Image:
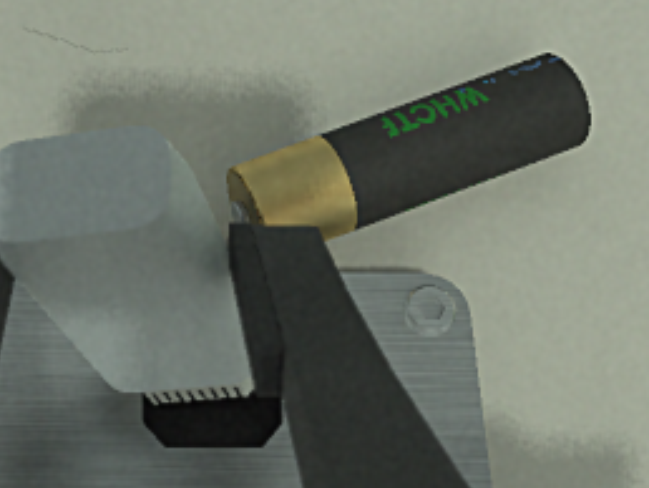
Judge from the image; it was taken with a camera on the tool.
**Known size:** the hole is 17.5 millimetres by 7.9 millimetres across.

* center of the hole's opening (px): [212, 416]
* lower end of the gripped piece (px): [200, 372]
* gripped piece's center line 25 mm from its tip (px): [150, 297]
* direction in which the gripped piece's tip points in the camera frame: [0.27, 0.43, 0.86]
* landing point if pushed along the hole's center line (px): [198, 378]
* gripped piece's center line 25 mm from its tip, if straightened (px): [213, 301]
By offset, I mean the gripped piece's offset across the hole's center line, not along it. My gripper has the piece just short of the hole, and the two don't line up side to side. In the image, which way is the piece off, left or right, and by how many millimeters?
Left, 2.7 mm
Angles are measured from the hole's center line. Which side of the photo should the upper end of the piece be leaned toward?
The right.
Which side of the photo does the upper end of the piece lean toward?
The left.
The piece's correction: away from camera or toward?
Toward the camera.
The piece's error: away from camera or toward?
Away from the camera.
